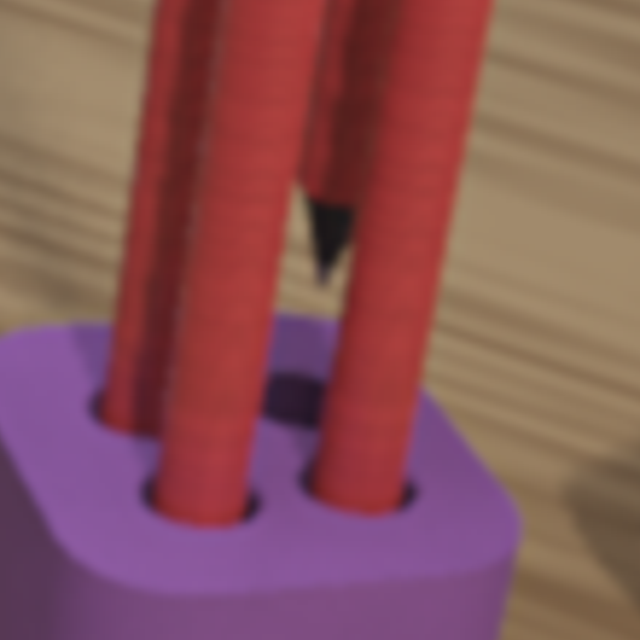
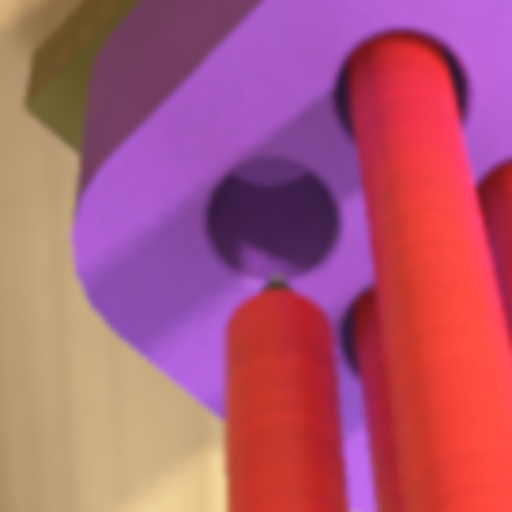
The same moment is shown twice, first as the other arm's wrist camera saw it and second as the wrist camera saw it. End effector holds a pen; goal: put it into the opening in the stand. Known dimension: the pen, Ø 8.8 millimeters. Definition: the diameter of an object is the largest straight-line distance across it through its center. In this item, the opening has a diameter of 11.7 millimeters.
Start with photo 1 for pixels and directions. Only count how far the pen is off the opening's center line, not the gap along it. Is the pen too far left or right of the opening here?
right
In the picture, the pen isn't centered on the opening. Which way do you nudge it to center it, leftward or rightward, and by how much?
Leftward, 0.7 mm
